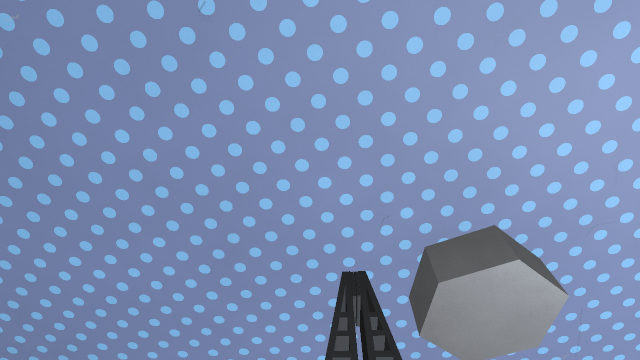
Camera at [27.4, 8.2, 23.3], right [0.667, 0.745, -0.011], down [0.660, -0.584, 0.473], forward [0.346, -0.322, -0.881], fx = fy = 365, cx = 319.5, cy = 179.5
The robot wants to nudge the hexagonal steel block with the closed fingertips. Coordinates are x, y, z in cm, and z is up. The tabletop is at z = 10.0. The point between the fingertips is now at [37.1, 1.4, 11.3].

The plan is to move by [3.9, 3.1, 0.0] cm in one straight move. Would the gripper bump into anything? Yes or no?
Yes

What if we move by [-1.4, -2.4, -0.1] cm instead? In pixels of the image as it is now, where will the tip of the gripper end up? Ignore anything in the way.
[292, 294]

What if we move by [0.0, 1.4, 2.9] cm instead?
[389, 324]
